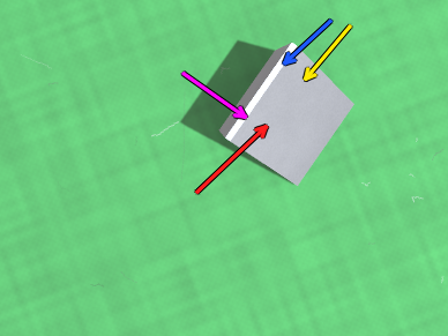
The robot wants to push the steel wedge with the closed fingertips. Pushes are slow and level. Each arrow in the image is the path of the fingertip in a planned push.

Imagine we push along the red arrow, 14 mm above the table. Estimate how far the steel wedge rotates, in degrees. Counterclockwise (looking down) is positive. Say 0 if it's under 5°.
0
